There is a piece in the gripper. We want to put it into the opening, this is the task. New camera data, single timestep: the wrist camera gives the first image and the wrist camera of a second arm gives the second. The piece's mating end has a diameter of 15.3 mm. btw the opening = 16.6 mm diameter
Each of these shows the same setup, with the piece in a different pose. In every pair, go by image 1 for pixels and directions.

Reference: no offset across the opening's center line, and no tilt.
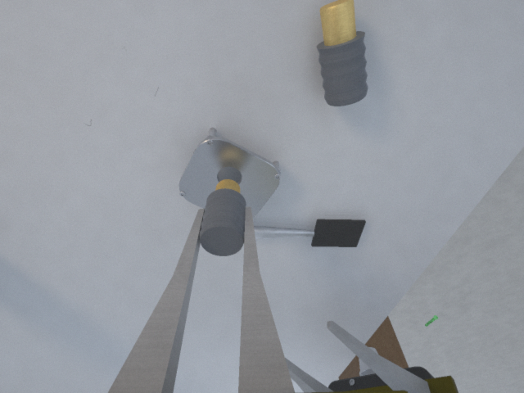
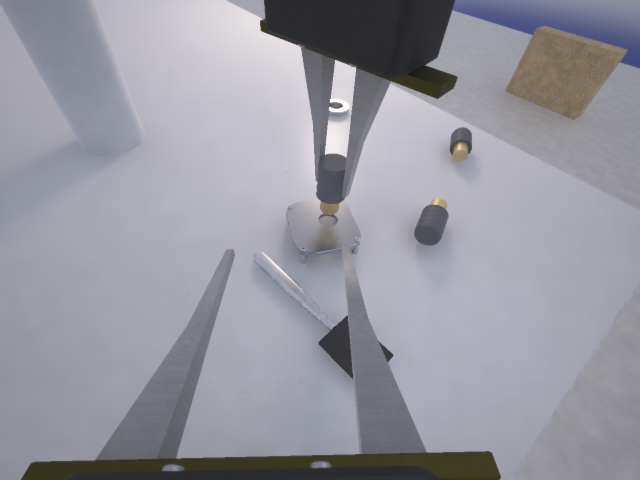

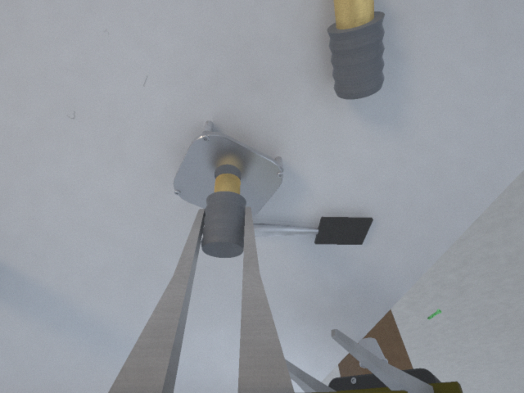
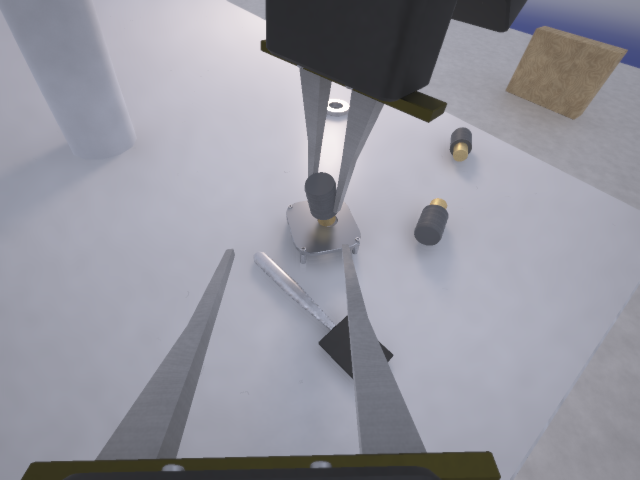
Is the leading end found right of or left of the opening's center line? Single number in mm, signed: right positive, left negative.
0
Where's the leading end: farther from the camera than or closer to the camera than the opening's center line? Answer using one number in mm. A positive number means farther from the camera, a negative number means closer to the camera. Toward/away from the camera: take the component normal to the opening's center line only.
2
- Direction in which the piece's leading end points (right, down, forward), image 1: [0.01, -0.84, 0.54]

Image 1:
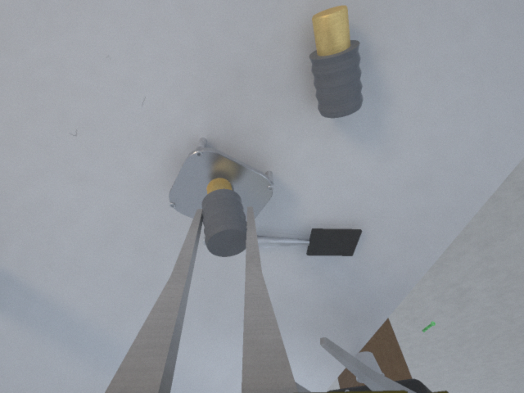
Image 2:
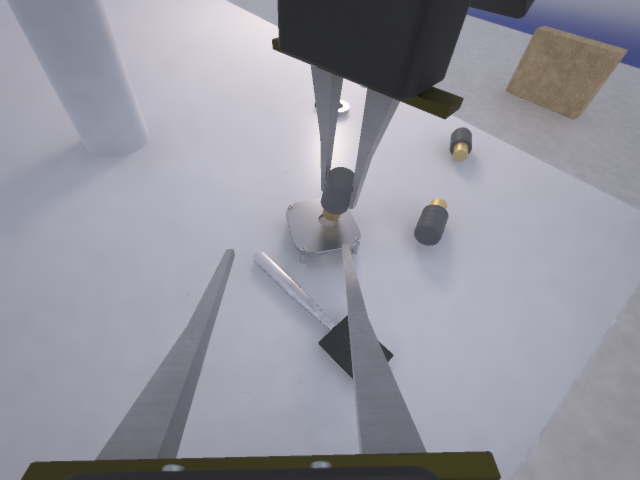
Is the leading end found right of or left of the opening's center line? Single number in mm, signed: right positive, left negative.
-1
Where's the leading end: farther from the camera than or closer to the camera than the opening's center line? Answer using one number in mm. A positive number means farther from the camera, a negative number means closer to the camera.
-4
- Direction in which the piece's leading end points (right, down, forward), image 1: [-0.19, -0.67, 0.72]

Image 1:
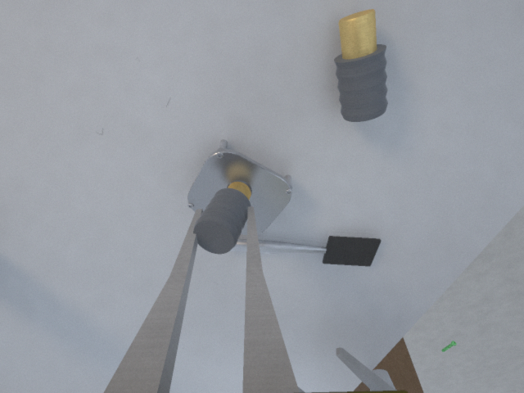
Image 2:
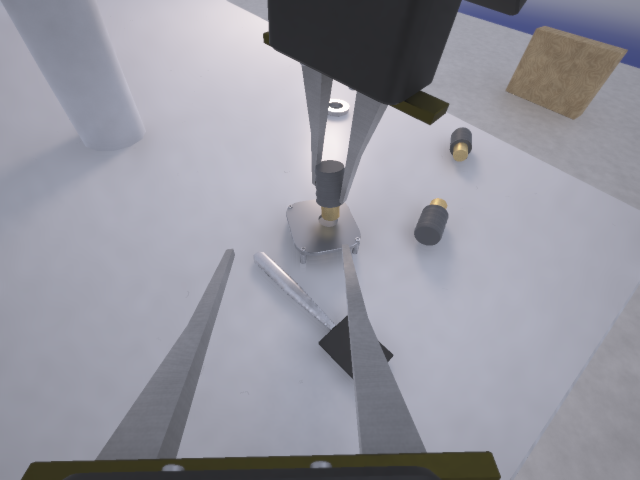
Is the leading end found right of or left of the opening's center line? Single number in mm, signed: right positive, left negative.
0
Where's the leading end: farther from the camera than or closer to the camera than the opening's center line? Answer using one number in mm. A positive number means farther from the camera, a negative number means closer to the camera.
-2
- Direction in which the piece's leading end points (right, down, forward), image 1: [0.24, -0.54, 0.81]

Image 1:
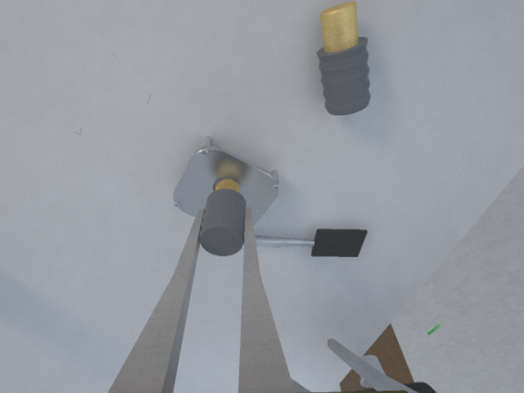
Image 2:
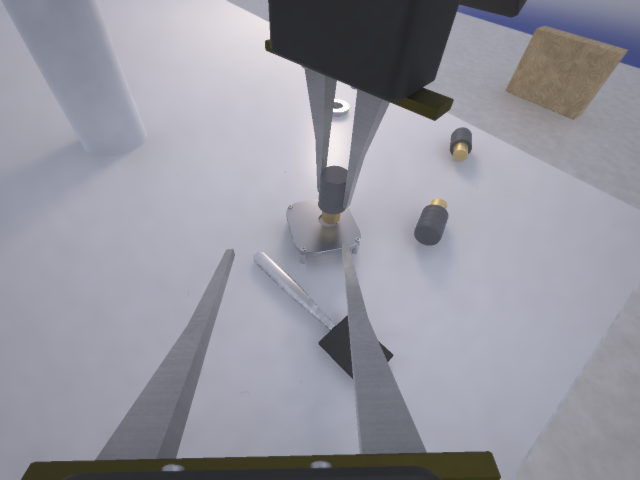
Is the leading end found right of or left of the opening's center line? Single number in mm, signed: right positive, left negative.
2
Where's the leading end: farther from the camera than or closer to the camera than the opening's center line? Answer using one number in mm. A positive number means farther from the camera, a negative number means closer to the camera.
-1
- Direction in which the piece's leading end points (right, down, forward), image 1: [0.00, -0.62, 0.78]
